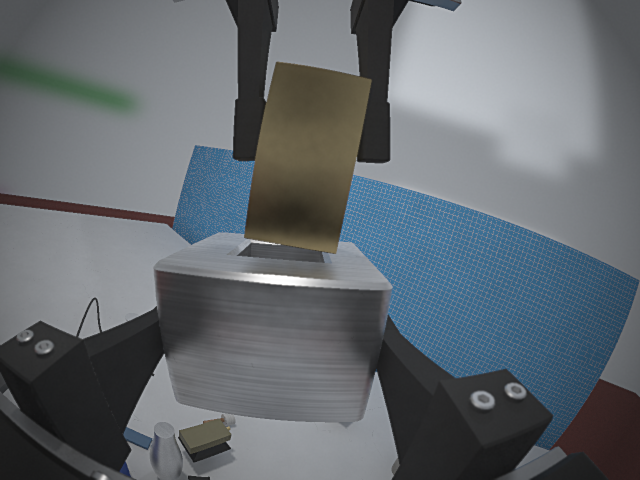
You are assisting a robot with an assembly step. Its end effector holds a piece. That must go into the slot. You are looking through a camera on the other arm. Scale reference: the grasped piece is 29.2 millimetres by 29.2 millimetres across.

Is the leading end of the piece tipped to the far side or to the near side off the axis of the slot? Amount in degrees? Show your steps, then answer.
If it were straight, the piece would be seen about 81° from end-on
It's seen about 75° from end-on
Its rear end leans 81 - 75 = 6° to the near side, so its leading end points to the far side
So: Far side, 6°
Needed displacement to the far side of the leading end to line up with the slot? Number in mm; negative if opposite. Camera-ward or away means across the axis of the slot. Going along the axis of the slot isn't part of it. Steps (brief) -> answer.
Leading end at (292, 234), slot at (283, 248)
Gap along the axis ≈ 5.7 mm
Pushed straight in, it lands at (291, 250)
Its miss has a component of 1.3 px to the near side
Scale that way ≈ 0.57 px/mm
Offset = 1.3 / 0.57 = 2.3 mm
So: +2.3
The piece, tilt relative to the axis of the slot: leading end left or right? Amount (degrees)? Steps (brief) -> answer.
Leading end at (292, 234)
50 mm back along its center line: (318, 97)
If it were straight, that would be at (304, 100)
The difference has a component of 13.0 px right
At about 2.81 px/mm, that's 13.0 / 2.81 = 4.6 mm
Its rear end leans asin(4.6 / 50) = 5° that way, so its leading end points left
So: Left, 5°
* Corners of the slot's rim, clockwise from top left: (232, 254), (251, 238), (321, 244), (326, 261)
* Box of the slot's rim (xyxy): [232, 238, 326, 261]
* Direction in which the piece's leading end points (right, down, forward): [-0.19, 0.95, 0.25]
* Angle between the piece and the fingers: 11°
